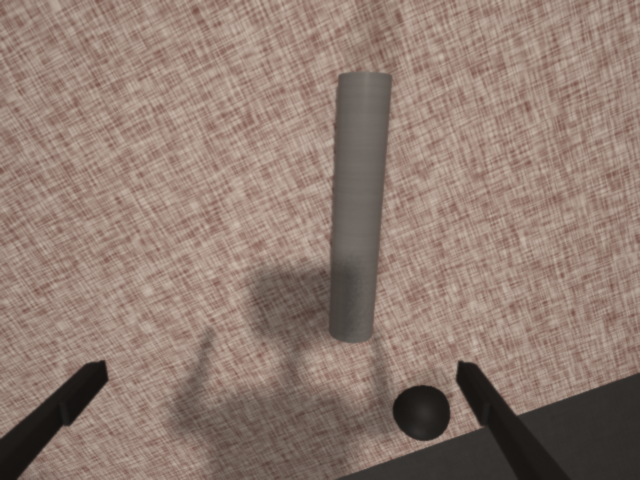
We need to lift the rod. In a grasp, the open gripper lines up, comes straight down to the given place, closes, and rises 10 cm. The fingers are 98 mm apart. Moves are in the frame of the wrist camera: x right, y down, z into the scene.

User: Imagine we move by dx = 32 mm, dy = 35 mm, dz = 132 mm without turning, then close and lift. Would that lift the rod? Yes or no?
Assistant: No
